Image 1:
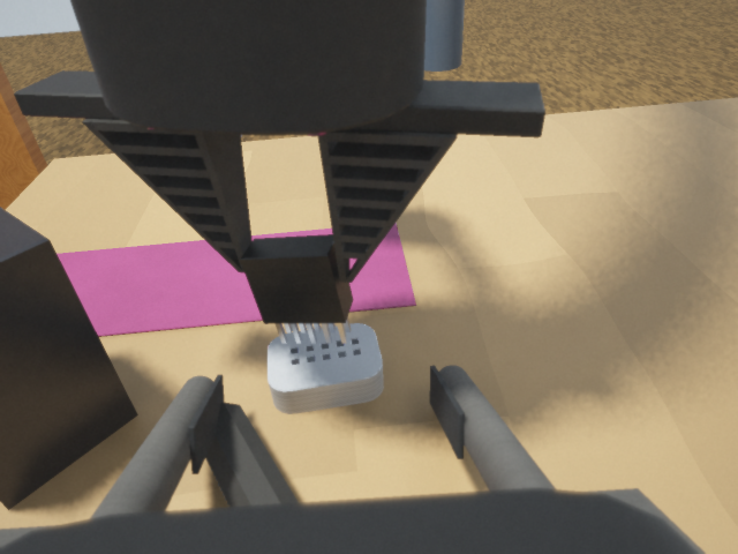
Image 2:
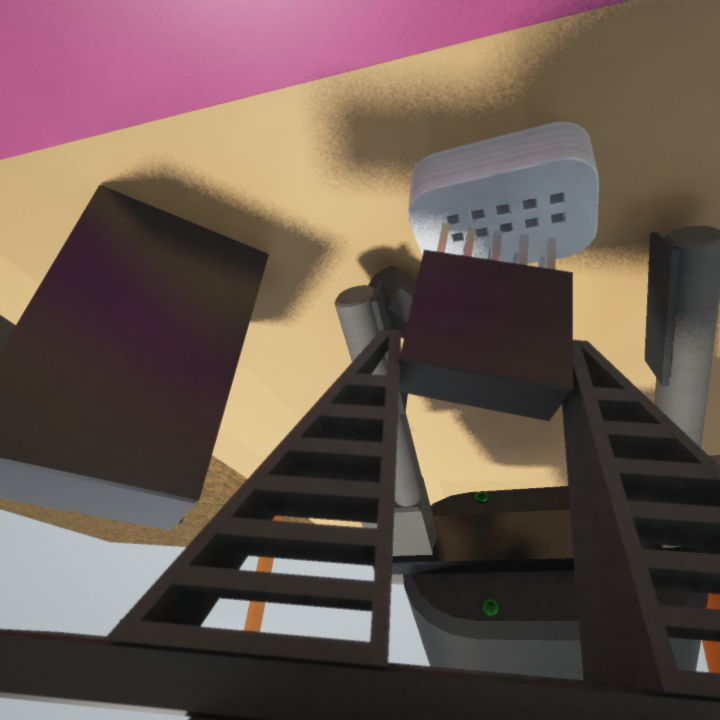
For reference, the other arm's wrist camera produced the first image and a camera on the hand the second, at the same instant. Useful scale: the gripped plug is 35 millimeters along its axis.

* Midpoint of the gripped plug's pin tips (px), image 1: (316, 336)
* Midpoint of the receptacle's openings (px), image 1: (325, 350)
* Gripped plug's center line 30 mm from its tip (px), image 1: (292, 259)
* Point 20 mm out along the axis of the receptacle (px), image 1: (318, 304)
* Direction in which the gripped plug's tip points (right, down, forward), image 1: [0.17, 0.81, 0.56]
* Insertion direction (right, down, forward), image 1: [0.06, 0.80, 0.60]
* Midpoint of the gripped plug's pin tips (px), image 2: (494, 242)
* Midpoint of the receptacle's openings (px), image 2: (504, 219)
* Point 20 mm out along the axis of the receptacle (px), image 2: (509, 295)
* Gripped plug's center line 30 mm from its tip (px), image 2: (479, 368)
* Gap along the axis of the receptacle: 6.5 mm
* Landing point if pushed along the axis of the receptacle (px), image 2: (493, 220)
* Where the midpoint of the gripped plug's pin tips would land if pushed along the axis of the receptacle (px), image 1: (318, 350)
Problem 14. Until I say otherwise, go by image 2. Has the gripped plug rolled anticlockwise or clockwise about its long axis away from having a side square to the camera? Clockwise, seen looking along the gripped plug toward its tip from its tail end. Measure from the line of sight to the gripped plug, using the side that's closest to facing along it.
Clockwise
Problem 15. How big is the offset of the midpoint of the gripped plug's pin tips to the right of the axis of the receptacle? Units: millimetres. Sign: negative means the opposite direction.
-2.1
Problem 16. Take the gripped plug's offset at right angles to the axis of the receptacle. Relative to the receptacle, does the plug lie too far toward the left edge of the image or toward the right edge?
It lies too far toward the left edge.
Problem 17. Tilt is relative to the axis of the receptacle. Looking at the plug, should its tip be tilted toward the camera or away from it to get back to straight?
toward
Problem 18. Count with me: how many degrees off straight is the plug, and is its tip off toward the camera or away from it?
2 degrees, away from the camera.
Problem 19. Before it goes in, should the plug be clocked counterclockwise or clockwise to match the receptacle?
counterclockwise
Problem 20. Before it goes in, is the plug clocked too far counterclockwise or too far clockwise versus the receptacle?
clockwise
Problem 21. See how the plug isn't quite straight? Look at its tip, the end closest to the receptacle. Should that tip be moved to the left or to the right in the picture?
Left
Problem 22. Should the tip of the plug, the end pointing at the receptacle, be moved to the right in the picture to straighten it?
No
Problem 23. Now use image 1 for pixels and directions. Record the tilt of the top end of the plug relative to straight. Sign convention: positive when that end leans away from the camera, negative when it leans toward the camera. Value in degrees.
3°
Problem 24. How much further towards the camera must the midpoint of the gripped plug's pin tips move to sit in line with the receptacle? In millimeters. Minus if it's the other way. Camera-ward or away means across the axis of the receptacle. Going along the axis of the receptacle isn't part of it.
0.6
